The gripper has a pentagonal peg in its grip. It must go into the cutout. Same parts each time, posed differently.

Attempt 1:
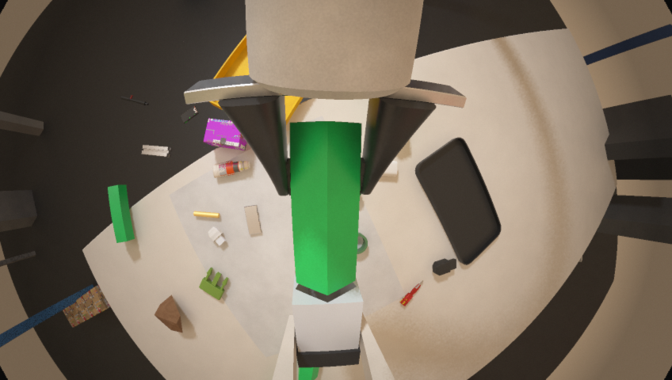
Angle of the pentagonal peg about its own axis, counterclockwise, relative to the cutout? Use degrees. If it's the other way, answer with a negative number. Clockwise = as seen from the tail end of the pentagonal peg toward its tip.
0
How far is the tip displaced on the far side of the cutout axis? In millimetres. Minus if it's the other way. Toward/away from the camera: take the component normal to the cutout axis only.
0.0
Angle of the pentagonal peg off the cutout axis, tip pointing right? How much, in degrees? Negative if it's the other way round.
0
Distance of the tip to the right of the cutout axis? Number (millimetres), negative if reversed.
0.0
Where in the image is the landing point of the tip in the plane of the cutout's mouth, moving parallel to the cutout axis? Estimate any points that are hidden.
(325, 282)

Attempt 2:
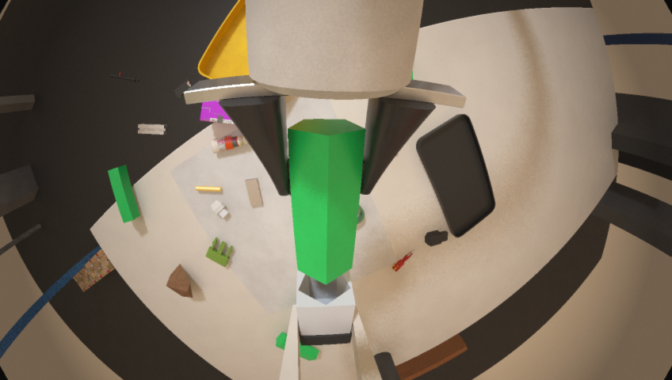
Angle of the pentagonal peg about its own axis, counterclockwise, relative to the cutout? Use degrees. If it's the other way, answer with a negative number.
0
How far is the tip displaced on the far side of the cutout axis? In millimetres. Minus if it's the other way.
0.3
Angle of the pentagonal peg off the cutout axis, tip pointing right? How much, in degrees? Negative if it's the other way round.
0
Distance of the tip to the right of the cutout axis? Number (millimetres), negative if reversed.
0.2
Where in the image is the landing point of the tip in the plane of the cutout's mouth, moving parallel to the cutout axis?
(324, 282)

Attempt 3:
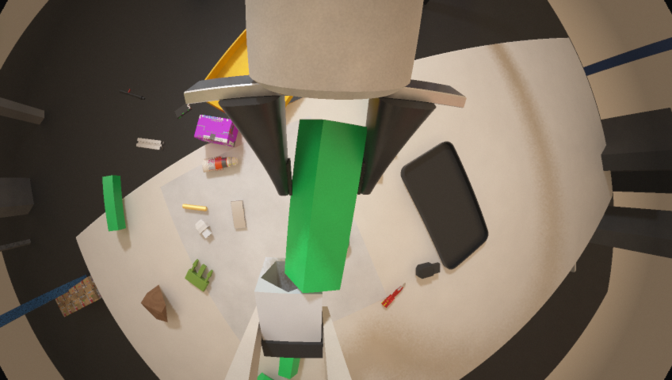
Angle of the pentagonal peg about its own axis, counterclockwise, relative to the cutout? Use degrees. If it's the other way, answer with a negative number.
-22
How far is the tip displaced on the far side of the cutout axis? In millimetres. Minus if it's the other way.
-9.6
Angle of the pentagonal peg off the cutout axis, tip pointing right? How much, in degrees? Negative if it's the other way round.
-5
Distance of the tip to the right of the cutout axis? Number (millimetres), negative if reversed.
16.4
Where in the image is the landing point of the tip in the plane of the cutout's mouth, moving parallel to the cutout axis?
(314, 281)

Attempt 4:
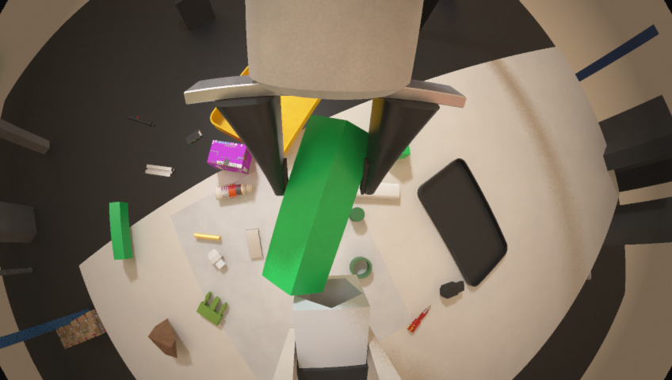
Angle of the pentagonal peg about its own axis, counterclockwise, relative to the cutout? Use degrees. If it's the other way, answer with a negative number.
0
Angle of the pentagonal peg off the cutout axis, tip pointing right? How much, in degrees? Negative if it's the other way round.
-18
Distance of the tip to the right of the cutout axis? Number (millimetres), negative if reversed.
-22.0
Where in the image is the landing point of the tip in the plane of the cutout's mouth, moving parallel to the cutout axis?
(293, 289)

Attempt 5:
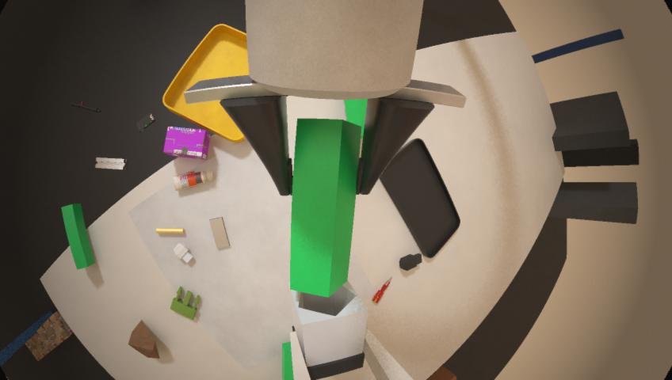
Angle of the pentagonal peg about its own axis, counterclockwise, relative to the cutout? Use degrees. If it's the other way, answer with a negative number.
5
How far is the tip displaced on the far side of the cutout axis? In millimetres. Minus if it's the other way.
-1.2
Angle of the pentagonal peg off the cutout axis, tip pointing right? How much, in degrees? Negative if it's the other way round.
-4
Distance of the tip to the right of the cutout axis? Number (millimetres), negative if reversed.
-5.5
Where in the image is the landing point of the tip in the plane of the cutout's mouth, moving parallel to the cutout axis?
(317, 297)

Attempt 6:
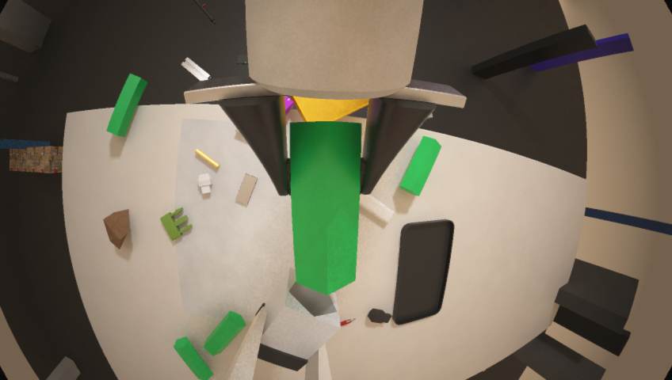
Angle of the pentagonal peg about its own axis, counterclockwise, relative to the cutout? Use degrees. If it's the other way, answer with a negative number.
0
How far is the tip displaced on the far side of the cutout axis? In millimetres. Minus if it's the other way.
-7.4
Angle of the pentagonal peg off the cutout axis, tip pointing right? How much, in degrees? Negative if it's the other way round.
30
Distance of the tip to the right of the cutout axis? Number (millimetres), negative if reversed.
-2.1
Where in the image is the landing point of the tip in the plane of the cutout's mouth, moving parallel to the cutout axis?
(307, 299)

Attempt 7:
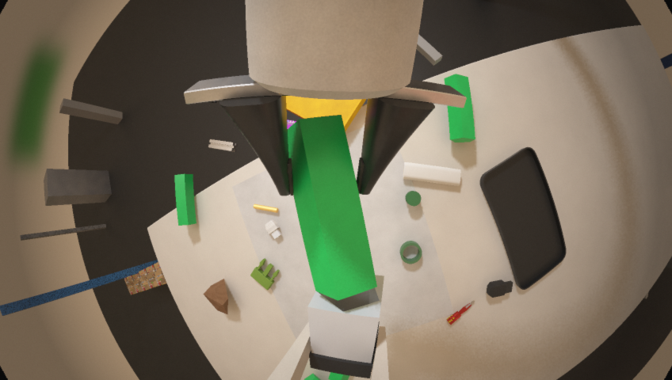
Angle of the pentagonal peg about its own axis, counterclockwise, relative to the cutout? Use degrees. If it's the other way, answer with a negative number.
-4
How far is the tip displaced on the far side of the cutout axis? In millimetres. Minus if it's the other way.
-8.2
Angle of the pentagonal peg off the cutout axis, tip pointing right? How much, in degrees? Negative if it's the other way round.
14
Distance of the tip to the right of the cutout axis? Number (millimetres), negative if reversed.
-1.3
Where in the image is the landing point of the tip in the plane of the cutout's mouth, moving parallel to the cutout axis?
(347, 298)

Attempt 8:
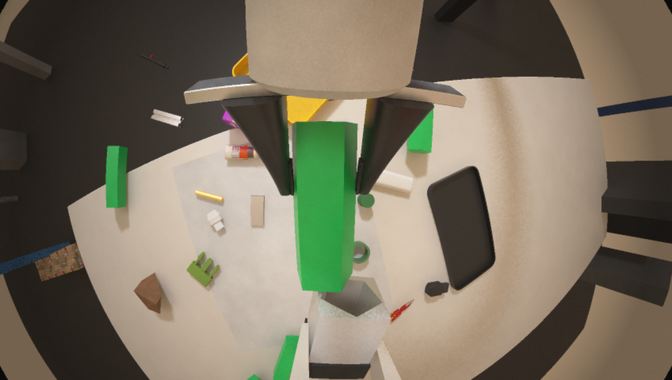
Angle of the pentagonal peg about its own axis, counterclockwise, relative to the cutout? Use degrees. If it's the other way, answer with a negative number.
28
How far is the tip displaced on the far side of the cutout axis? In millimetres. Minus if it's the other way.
7.2
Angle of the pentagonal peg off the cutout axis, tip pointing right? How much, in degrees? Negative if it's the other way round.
11
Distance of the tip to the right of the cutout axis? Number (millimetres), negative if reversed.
-19.8
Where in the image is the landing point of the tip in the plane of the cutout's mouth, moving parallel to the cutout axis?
(322, 281)
